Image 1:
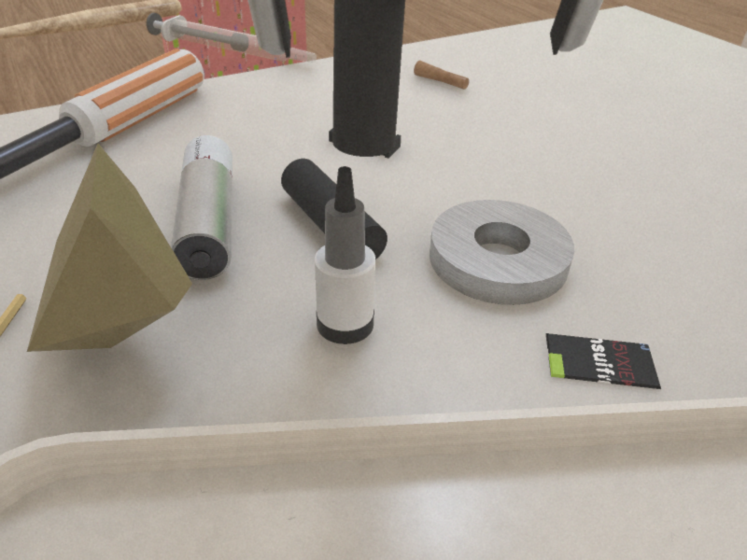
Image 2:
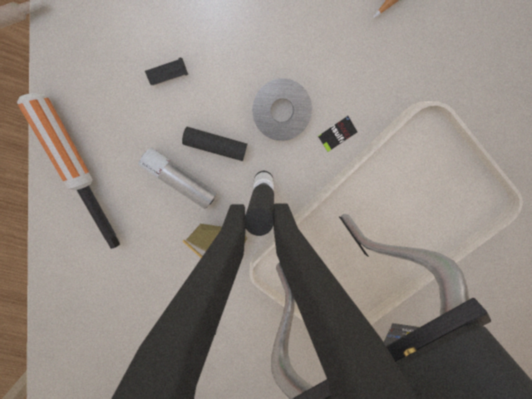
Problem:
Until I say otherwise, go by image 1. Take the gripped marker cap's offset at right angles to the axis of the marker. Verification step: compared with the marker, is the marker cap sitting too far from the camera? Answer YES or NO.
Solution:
YES

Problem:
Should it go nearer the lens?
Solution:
Yes

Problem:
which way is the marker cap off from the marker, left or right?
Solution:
right

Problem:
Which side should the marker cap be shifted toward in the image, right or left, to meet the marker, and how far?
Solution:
Left, 4.6 mm

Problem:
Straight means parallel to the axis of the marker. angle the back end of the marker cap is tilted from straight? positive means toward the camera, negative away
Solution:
-5°

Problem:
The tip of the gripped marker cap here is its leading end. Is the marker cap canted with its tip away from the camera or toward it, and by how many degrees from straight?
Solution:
Tip toward the camera, 5°
